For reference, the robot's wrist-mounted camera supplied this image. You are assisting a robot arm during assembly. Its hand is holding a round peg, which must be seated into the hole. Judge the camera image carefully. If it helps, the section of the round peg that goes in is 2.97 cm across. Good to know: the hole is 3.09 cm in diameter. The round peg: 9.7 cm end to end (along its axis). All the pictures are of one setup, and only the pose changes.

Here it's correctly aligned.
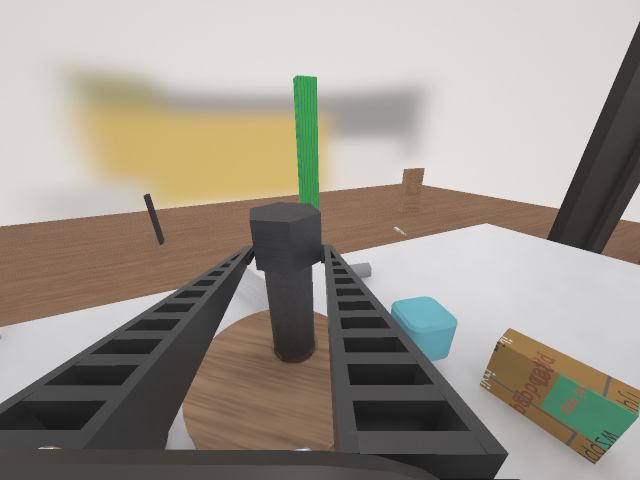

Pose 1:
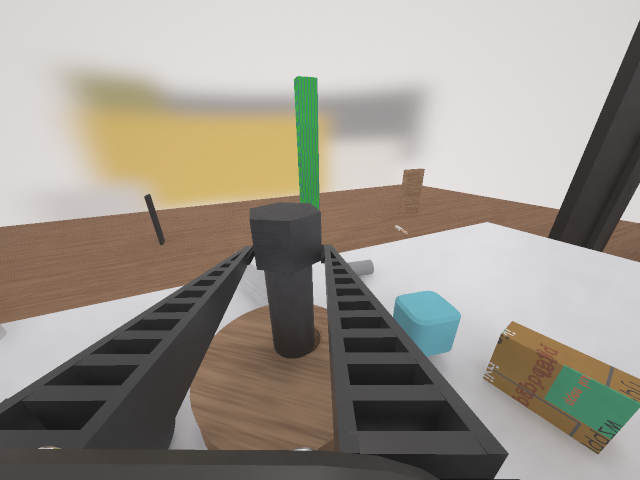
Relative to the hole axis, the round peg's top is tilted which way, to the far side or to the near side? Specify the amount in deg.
far side, 1°

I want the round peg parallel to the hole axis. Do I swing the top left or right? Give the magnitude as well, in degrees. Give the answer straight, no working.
0°

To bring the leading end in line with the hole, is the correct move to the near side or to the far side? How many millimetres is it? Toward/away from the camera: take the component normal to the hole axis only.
far side, 3.7 mm
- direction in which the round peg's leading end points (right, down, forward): [0.03, 0.92, 0.40]

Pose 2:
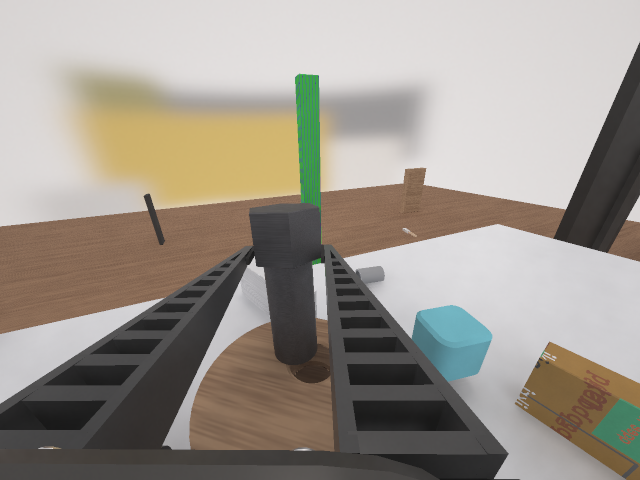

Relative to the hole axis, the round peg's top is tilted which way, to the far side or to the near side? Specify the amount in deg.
far side, 7°

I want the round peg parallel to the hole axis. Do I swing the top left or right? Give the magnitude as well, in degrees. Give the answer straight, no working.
right, 1°

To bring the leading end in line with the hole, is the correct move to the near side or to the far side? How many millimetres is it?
near side, 9.2 mm
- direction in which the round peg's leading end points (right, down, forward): [0.05, 0.95, 0.30]

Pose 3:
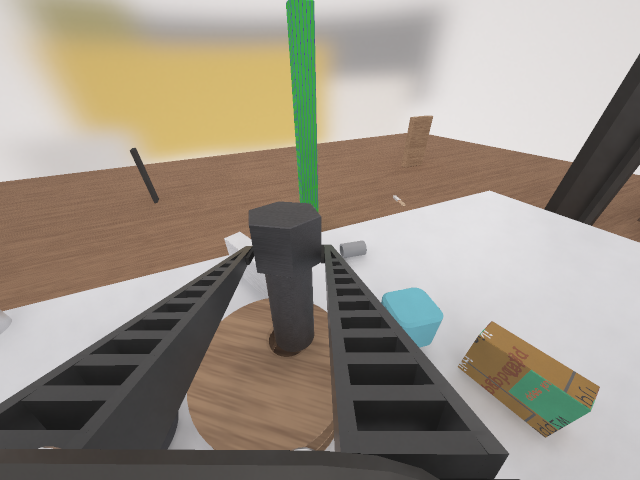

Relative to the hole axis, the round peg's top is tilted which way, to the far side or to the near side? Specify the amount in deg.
far side, 6°

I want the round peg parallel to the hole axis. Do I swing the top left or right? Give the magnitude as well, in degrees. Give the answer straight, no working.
left, 2°

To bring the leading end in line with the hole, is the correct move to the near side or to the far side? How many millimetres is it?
far side, 3.8 mm
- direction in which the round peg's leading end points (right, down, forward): [0.02, 0.87, 0.49]

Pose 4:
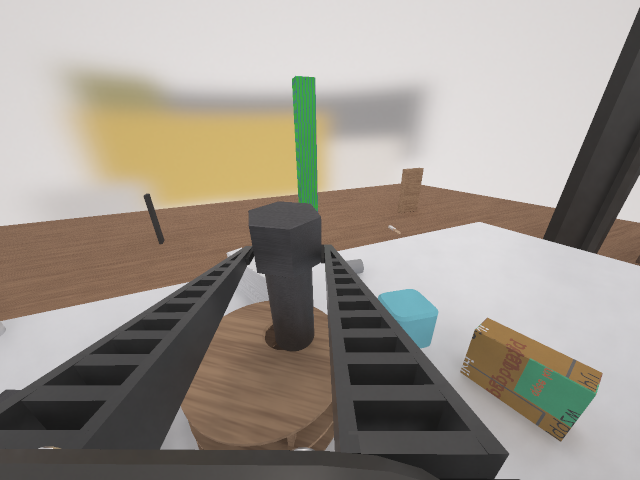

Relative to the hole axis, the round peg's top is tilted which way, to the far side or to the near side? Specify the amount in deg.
near side, 5°

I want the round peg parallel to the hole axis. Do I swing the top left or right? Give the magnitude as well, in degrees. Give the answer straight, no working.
right, 1°

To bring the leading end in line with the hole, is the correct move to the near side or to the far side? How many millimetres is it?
far side, 5.8 mm
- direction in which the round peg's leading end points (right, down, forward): [0.03, 0.87, 0.50]

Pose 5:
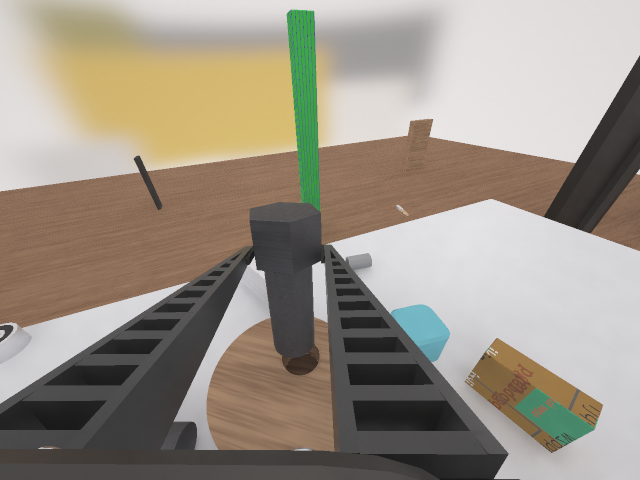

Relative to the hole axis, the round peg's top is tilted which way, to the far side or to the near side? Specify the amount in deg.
far side, 10°

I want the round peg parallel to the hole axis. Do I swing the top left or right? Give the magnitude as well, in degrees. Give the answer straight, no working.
left, 3°

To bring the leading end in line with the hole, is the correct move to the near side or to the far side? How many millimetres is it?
far side, 4.1 mm
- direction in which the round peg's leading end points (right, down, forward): [0.03, 0.91, 0.41]

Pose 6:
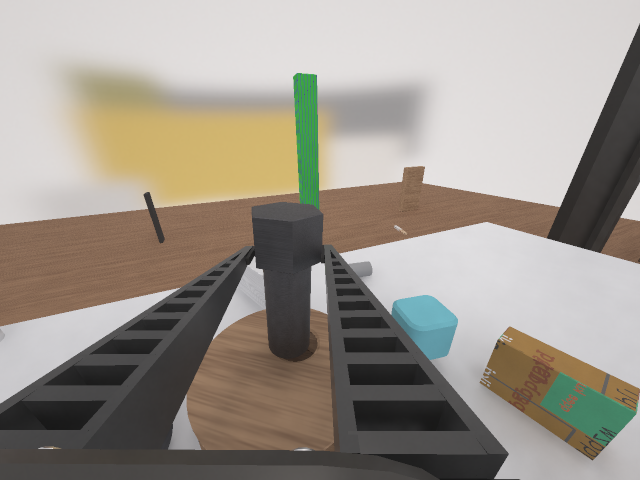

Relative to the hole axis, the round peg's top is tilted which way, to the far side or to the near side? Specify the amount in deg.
far side, 1°

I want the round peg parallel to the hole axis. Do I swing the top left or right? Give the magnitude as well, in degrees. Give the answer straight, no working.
left, 3°

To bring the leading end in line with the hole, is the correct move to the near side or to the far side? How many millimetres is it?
far side, 1.9 mm
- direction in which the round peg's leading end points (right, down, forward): [-0.02, 0.92, 0.40]

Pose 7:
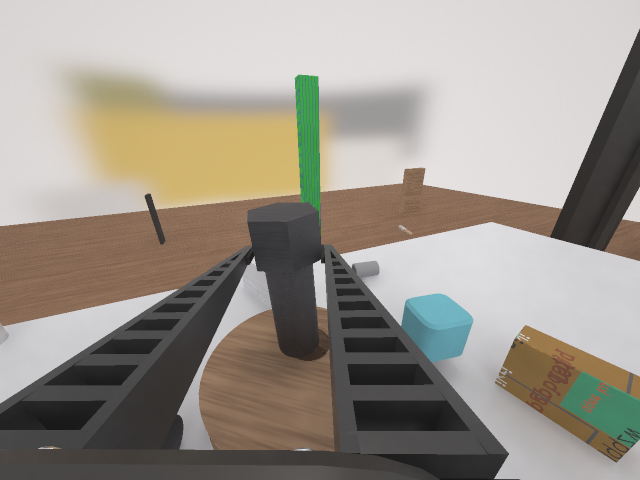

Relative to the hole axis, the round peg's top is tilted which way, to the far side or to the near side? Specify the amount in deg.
0°

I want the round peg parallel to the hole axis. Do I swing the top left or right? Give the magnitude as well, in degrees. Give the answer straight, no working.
right, 3°

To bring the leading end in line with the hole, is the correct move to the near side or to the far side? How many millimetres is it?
near side, 1.0 mm
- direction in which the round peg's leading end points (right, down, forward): [0.08, 0.91, 0.41]
